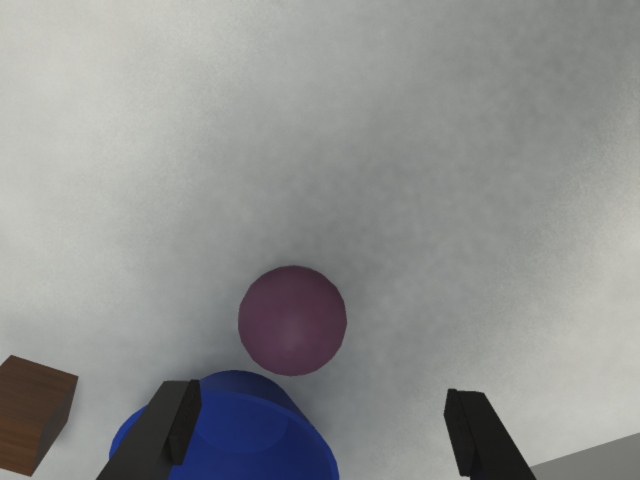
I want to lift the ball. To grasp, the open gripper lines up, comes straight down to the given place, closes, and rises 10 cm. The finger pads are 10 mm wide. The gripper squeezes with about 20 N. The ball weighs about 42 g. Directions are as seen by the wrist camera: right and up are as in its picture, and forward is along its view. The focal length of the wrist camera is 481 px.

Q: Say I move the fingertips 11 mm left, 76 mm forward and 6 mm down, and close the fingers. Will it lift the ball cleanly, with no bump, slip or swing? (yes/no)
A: no

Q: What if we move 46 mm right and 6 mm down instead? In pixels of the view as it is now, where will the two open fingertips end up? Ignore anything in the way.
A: [369, 414] and [614, 423]

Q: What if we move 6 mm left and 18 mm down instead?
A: [180, 458] and [424, 467]
